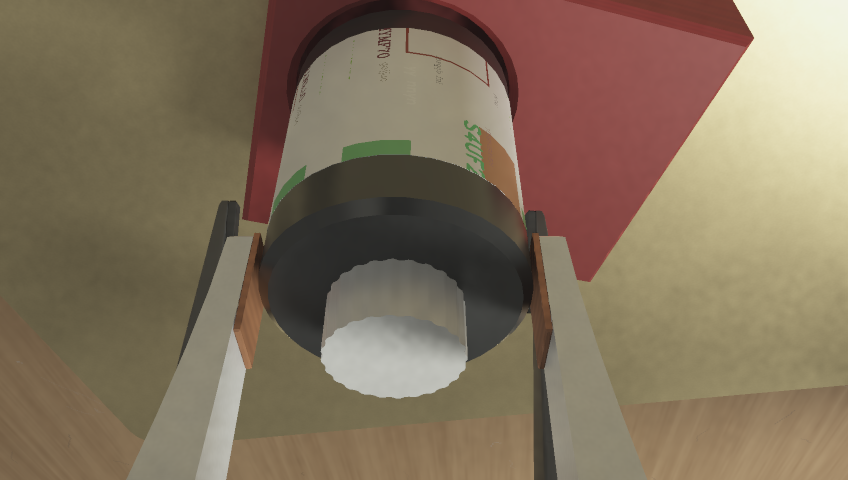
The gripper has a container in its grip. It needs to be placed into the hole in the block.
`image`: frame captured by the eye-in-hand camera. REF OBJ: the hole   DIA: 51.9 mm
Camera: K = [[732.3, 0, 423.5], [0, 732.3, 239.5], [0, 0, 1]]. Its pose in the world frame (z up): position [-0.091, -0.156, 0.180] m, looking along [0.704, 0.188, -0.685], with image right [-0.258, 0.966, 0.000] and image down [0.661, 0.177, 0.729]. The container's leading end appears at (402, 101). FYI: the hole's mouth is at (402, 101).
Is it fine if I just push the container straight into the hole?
Yes. It's lined up and straight, so guide it straight in.
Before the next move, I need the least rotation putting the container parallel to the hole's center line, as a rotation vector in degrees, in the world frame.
[0, 0, 0]
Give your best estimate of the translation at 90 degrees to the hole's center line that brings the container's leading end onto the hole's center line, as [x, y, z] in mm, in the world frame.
[0.3, 0.1, 0.0]
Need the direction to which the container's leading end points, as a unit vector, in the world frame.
[0.00, 0.00, -1.00]
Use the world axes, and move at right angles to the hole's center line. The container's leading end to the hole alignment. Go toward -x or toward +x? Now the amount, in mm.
0 mm
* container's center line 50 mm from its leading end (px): (397, 254)
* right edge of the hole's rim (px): (509, 105)
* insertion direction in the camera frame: [0.00, -0.73, 0.68]
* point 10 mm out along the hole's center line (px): (402, 127)
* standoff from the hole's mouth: 0 mm
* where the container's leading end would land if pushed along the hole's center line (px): (402, 100)
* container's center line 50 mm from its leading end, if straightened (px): (397, 254)
